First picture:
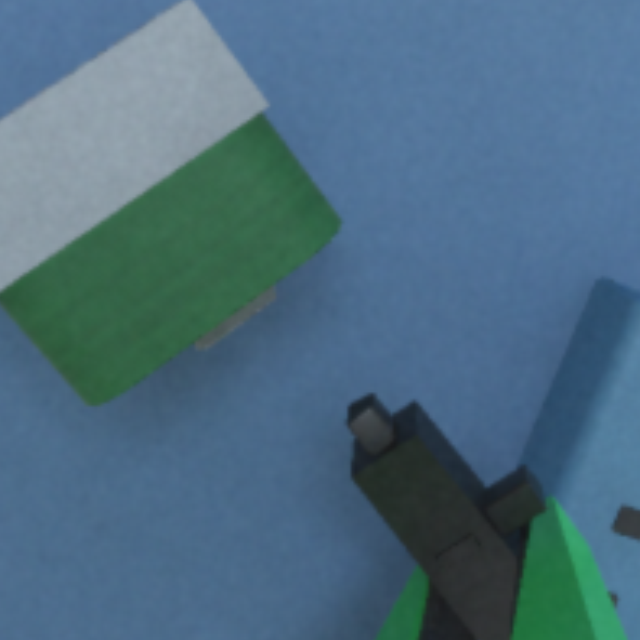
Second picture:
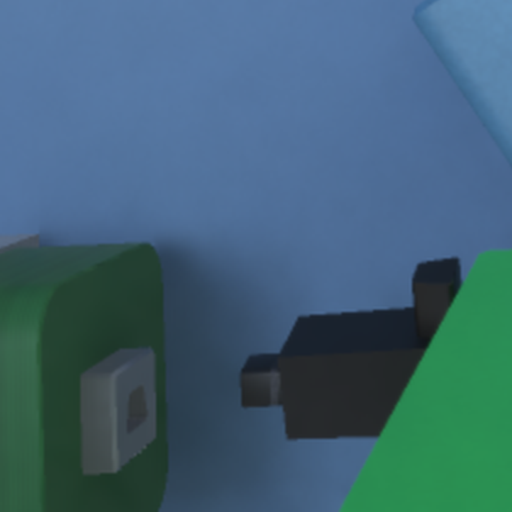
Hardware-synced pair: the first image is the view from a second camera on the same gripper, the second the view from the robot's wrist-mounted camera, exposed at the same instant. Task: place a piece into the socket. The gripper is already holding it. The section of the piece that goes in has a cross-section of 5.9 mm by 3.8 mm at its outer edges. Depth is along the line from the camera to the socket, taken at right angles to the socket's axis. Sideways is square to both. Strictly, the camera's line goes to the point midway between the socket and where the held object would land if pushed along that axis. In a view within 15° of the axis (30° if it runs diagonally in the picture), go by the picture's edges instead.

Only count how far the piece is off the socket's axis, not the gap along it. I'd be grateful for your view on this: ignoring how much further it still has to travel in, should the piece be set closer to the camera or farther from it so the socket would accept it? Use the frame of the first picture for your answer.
farther
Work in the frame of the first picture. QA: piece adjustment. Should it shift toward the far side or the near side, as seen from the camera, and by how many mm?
Far side, 10.1 mm
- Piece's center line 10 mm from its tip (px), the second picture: (342, 373)
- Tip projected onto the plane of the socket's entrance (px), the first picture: (280, 305)
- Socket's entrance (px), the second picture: (136, 407)
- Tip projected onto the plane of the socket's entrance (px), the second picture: (101, 385)
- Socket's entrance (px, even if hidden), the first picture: (236, 313)
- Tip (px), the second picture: (246, 378)
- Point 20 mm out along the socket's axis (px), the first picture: (335, 438)
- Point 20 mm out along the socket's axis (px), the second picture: (316, 400)
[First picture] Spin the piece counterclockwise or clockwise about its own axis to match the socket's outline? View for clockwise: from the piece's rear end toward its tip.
Clockwise
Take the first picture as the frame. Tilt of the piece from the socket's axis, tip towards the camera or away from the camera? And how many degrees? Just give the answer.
0 degrees
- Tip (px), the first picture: (360, 407)
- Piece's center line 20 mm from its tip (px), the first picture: (457, 529)
